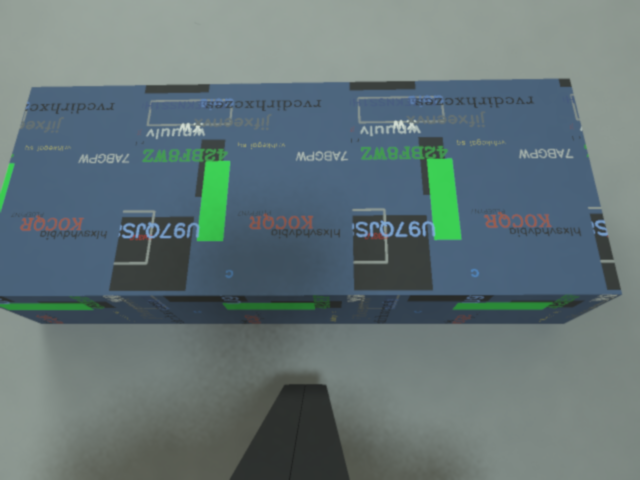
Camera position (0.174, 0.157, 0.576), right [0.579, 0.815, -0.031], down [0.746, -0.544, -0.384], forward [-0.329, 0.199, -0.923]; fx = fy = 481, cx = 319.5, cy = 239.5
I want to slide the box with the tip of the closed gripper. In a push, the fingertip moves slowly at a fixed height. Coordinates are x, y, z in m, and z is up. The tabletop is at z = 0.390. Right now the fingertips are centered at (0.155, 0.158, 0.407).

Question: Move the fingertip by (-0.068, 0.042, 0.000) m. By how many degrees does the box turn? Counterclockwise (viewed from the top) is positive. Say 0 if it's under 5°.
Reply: 0

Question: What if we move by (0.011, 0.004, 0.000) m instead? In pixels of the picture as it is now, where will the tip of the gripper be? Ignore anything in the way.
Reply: (335, 409)
